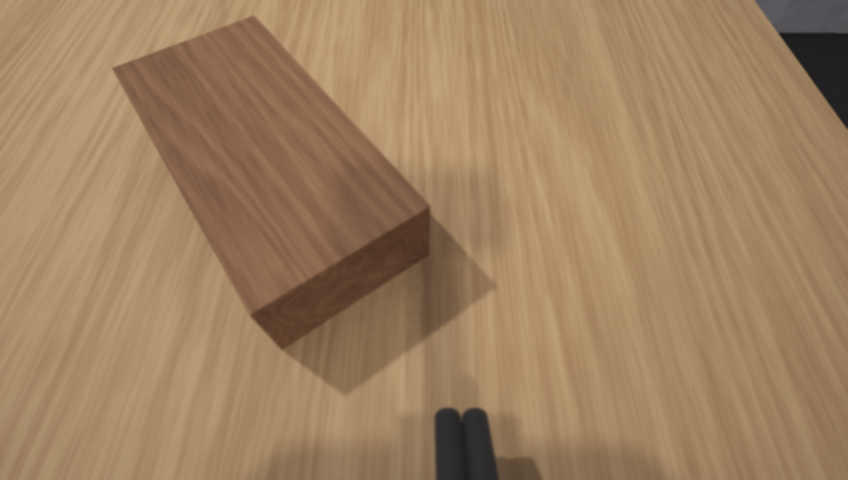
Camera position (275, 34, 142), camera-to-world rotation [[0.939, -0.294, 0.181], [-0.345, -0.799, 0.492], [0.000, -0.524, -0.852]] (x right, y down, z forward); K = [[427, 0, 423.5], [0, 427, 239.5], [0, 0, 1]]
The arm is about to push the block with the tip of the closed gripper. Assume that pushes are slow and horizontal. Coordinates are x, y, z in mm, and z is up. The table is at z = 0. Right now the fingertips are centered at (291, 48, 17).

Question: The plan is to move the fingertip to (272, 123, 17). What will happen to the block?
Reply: It slides along with almost no turn.
